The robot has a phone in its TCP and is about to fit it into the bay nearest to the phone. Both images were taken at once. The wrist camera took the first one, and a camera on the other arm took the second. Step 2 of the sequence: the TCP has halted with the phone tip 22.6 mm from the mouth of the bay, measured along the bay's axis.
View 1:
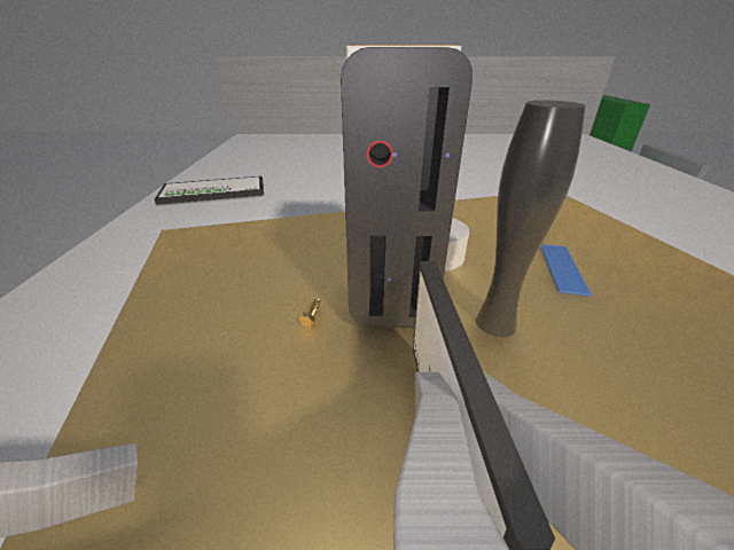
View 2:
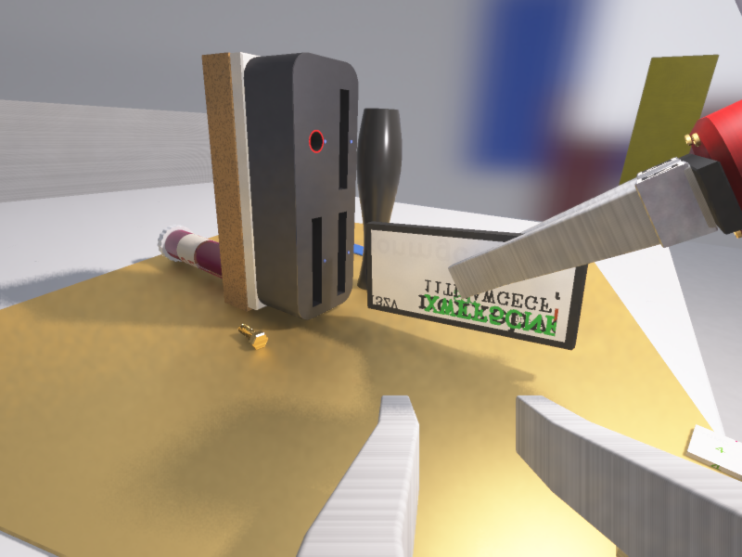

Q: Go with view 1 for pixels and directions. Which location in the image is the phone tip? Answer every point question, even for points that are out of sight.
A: (422, 306)

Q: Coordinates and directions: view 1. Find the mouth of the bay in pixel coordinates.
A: (419, 279)

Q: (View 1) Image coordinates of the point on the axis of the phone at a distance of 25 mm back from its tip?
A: (431, 335)

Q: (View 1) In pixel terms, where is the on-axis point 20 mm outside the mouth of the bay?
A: (423, 299)

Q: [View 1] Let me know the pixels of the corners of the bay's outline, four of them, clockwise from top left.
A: (416, 235), (432, 236), (422, 317), (408, 317)

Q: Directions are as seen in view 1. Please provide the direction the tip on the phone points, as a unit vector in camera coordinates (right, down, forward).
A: [-0.02, -0.48, 0.88]

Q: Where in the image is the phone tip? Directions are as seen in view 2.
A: (368, 265)

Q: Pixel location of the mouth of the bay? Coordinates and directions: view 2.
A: (341, 254)

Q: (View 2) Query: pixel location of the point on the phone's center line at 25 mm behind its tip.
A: (402, 270)

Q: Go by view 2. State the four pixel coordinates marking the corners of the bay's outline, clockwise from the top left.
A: (338, 213), (346, 211), (345, 292), (337, 296)

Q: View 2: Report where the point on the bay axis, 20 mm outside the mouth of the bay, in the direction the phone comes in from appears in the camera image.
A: (365, 260)

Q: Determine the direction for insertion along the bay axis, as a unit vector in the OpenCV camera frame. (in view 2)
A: [-0.82, -0.23, 0.53]

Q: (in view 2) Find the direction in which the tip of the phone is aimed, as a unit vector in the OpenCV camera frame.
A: [-0.85, -0.15, 0.50]

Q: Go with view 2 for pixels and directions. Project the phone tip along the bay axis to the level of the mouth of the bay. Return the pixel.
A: (341, 258)

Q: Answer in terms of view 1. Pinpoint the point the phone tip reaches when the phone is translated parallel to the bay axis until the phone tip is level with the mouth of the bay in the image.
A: (419, 283)

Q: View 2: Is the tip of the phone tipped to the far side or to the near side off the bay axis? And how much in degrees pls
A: Near side, 1.6°

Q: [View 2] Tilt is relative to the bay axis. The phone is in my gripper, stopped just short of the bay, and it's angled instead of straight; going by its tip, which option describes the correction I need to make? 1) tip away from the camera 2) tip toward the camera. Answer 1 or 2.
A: 1

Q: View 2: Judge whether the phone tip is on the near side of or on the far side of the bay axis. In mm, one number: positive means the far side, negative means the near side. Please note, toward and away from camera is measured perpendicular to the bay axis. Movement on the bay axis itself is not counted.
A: 1

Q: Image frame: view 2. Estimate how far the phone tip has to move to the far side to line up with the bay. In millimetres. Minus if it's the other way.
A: -1

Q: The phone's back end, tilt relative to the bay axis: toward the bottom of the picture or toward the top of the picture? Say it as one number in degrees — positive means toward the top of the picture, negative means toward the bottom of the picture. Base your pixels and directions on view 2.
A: 5.2

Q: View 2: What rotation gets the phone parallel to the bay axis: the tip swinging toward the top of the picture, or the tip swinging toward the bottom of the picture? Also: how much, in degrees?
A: Up, 5.2°

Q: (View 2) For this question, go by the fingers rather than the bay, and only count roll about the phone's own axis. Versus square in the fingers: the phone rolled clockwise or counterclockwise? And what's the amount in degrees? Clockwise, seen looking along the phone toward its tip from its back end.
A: Clockwise, 0.2°

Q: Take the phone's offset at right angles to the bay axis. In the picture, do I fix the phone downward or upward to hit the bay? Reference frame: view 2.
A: Fix it upward in the picture.
